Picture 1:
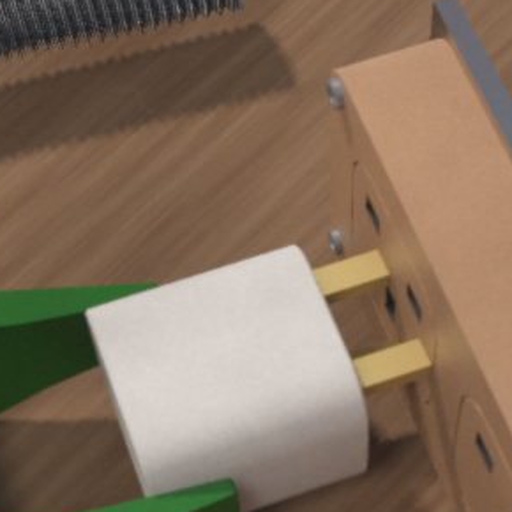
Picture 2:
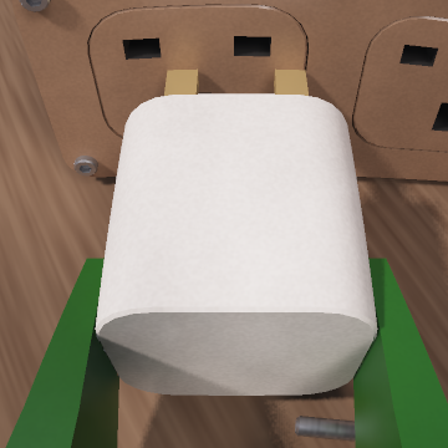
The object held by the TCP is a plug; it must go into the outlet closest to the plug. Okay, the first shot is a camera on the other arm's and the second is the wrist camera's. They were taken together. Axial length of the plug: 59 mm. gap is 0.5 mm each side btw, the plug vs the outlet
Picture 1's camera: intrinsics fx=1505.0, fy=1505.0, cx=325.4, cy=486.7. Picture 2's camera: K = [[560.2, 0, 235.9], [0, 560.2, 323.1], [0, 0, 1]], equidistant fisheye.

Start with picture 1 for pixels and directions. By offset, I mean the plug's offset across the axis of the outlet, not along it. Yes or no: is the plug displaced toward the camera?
No
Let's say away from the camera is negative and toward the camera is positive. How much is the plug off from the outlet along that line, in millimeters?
-2.6 mm
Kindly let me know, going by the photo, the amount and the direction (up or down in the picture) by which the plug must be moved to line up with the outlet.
Up, 10.5 mm
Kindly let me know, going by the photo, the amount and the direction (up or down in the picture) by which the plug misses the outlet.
Down, 10.5 mm
